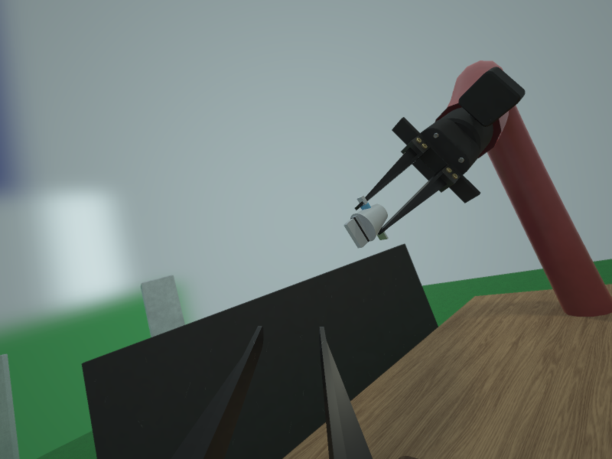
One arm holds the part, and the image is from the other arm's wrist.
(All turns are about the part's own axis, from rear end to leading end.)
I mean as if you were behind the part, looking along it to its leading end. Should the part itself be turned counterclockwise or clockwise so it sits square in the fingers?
clockwise
